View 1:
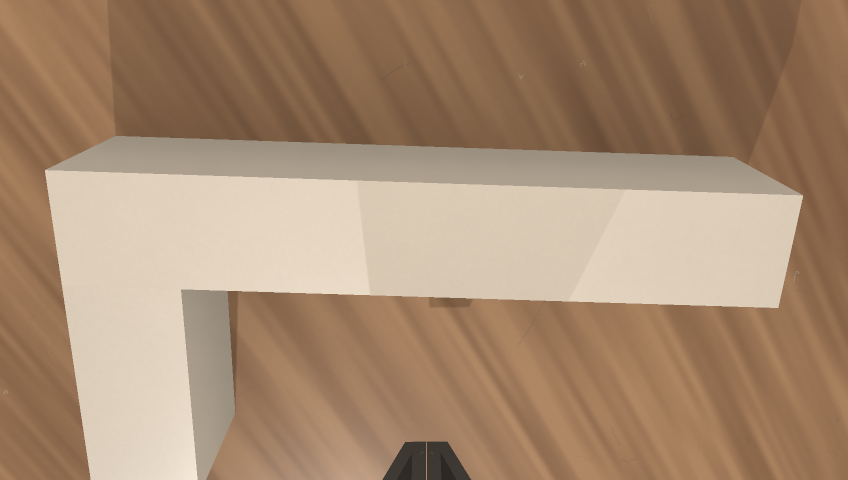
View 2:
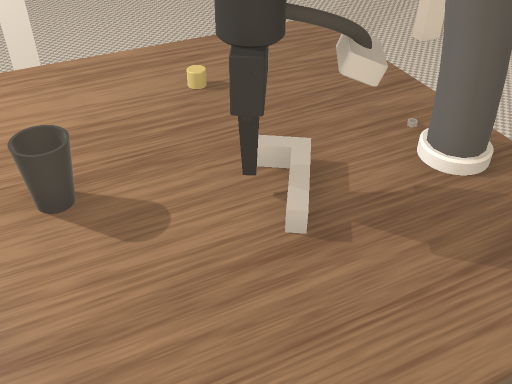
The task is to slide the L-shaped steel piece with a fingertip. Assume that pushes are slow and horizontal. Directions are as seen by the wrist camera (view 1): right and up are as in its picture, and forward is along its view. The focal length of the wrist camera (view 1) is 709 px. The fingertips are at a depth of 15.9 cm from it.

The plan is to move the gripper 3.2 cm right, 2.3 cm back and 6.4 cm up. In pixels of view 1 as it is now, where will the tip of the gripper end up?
(594, 174)

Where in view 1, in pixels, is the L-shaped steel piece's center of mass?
(352, 255)

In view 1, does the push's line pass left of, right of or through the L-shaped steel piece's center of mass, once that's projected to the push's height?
Right of it

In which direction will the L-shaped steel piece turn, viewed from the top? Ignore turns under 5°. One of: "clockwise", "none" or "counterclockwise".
counterclockwise

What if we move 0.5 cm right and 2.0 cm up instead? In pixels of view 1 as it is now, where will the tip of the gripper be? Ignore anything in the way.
(449, 381)
